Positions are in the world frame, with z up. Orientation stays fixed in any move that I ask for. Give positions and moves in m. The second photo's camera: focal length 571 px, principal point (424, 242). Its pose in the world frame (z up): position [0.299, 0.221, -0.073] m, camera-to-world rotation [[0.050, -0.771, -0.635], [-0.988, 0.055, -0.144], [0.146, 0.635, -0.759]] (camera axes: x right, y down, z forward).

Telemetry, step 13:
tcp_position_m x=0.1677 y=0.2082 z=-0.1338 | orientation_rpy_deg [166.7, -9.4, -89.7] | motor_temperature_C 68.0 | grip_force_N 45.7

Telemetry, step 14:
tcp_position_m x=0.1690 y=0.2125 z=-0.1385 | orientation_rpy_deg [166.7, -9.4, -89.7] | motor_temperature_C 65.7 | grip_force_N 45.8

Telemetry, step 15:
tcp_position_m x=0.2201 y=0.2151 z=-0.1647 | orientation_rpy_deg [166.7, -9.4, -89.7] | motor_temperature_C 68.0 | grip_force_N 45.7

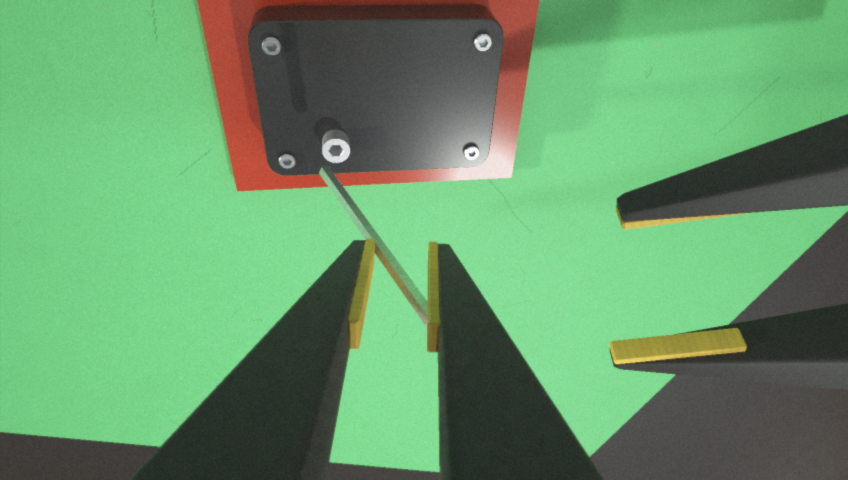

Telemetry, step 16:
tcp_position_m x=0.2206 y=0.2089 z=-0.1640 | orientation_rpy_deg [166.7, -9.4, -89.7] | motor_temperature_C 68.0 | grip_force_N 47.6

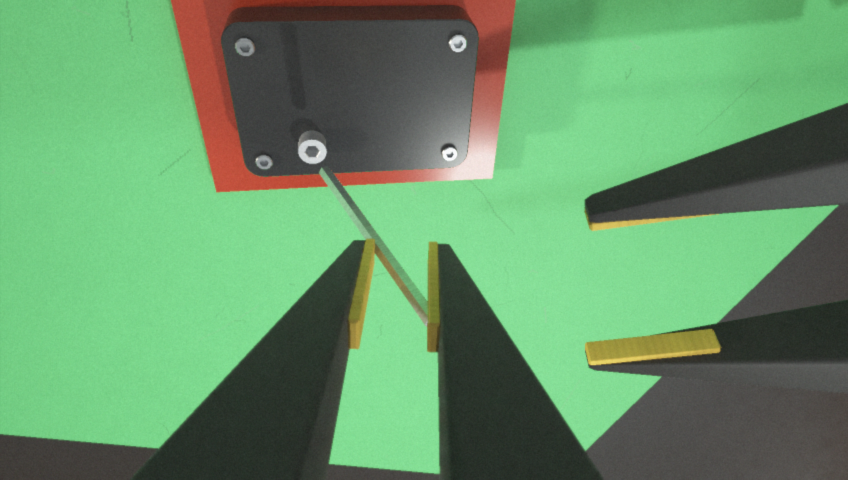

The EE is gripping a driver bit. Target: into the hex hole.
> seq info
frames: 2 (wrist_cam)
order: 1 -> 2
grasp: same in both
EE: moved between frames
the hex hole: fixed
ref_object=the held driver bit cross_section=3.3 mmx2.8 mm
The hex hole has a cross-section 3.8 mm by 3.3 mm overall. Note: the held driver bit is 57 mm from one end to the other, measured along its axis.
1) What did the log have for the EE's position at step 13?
x=0.1677 y=0.2082 z=-0.1338
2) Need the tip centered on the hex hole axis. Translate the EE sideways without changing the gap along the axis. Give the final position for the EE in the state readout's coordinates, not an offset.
x=0.2206 y=0.2120 z=-0.1640
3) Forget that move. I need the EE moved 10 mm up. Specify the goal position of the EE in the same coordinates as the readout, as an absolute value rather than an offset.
x=0.2206 y=0.2089 z=-0.1540
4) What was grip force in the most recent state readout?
47.6 N
